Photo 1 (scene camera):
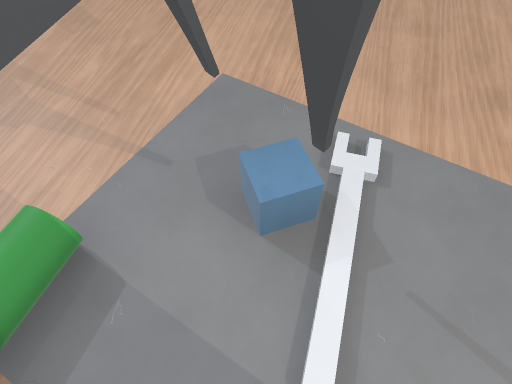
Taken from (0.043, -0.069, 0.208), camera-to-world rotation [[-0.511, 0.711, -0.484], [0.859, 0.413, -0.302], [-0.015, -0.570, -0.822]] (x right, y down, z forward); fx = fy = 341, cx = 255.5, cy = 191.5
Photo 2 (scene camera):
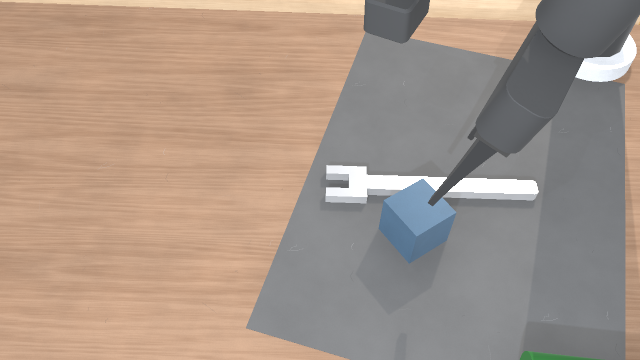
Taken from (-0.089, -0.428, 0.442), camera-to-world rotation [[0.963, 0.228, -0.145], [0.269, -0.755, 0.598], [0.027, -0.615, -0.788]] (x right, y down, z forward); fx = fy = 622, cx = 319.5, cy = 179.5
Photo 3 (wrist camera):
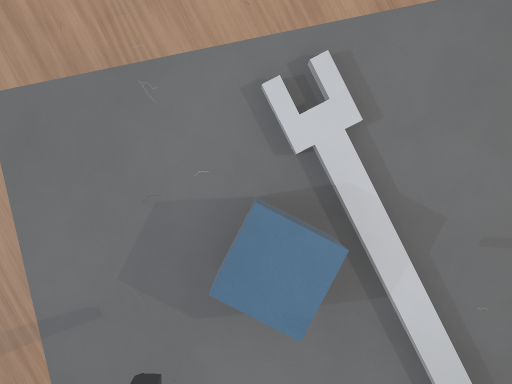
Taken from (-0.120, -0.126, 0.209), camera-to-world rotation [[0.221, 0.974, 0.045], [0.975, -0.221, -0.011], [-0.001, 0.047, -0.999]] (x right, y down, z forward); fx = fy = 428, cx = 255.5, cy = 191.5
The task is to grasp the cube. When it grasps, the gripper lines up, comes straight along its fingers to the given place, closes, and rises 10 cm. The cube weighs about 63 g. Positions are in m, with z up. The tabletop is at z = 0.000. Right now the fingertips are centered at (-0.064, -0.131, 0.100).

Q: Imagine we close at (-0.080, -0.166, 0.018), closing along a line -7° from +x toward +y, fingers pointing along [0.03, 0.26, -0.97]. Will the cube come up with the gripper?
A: No.
